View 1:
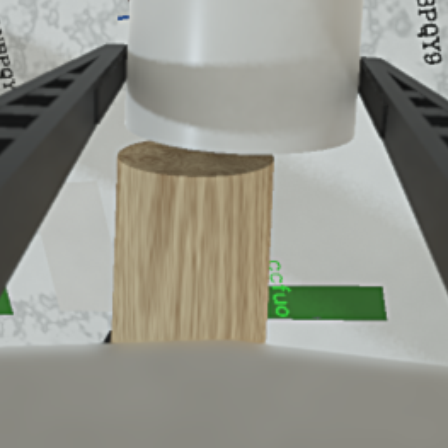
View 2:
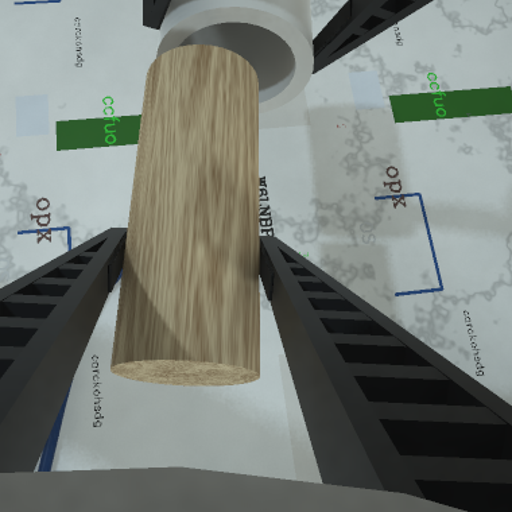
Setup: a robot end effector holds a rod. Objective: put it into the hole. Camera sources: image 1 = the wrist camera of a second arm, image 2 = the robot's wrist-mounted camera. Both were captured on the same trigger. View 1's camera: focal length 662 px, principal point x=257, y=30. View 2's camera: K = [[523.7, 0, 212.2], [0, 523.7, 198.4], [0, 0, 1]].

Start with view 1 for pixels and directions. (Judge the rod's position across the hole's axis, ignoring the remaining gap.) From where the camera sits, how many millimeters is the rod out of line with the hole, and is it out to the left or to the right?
8.4 mm, to the left
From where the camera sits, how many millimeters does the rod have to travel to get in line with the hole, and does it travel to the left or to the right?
8.4 mm, to the right
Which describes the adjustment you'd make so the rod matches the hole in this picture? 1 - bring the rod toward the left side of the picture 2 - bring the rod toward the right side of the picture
2
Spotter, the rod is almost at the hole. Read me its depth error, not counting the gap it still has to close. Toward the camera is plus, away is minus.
-2.6 mm
